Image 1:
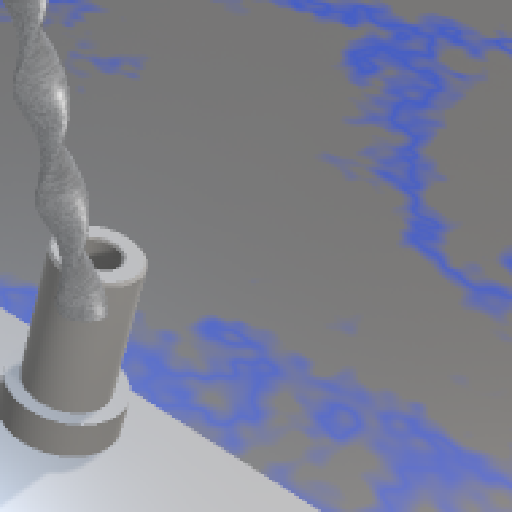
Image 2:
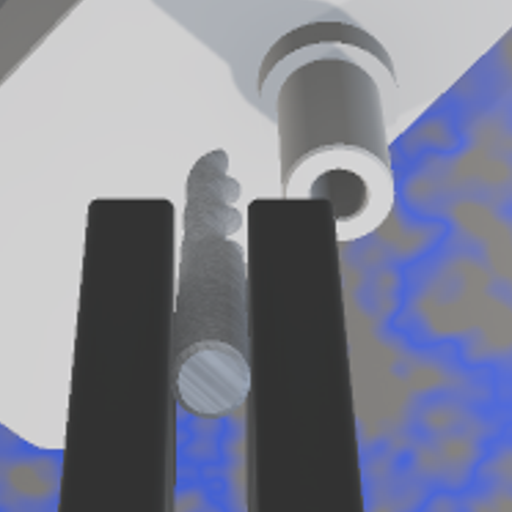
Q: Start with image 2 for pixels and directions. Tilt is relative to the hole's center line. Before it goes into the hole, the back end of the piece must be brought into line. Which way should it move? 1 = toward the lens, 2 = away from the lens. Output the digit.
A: 2

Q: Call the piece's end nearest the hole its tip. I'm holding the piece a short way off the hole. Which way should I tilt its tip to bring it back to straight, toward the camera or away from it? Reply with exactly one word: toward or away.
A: toward

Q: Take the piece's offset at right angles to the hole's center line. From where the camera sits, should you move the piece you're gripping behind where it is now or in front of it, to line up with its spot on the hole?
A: Behind

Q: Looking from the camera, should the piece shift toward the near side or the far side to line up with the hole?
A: Far side

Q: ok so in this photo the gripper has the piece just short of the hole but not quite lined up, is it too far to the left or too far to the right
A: too far to the left
